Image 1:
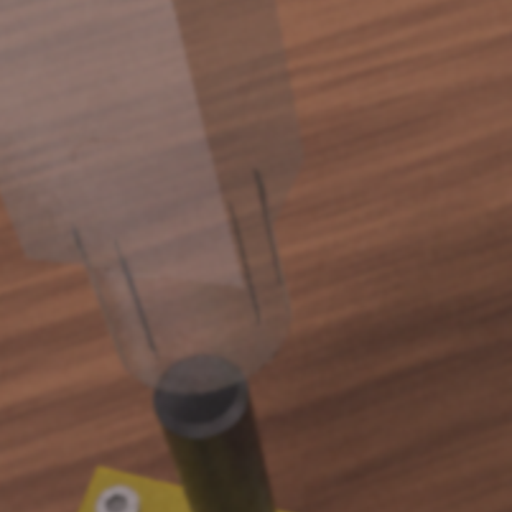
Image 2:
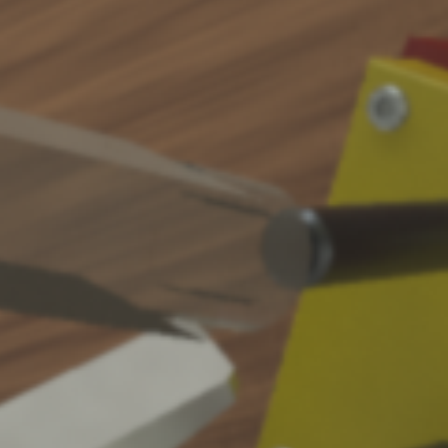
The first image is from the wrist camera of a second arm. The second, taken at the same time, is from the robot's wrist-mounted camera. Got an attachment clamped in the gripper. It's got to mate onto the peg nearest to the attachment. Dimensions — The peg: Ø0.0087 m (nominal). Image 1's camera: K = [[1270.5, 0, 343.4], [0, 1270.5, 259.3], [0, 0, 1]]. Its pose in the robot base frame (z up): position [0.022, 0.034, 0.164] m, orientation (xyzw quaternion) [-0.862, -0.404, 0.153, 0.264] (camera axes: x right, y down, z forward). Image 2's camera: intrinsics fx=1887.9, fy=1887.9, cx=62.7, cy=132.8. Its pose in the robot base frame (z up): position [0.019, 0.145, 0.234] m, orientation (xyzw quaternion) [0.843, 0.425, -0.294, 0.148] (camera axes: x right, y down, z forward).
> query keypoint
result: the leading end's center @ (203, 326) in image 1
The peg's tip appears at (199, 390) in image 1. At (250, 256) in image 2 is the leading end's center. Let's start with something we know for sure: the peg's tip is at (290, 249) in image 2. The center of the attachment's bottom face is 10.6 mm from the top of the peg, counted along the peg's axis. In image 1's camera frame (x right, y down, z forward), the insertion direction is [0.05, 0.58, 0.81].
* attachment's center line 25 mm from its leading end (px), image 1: (132, 84)
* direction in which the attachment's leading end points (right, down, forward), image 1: [0.12, 0.71, 0.70]
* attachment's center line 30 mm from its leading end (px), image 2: (48, 213)
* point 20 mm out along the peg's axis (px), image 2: (180, 259)
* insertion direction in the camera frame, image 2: [0.62, 0.00, 0.78]
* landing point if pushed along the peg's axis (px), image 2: (306, 251)
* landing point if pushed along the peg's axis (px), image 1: (220, 390)
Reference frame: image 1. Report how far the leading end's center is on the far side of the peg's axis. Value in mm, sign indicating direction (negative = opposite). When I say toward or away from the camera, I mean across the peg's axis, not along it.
-0.6
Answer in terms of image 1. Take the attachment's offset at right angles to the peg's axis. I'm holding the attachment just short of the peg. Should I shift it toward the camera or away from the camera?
I should shift it away from the camera.
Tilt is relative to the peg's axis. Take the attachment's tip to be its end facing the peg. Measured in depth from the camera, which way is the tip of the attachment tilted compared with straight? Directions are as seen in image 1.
Toward the camera
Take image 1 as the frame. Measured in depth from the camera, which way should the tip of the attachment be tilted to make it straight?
Away from the camera
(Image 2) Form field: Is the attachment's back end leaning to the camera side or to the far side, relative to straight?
The back end leans 2° to the far side.
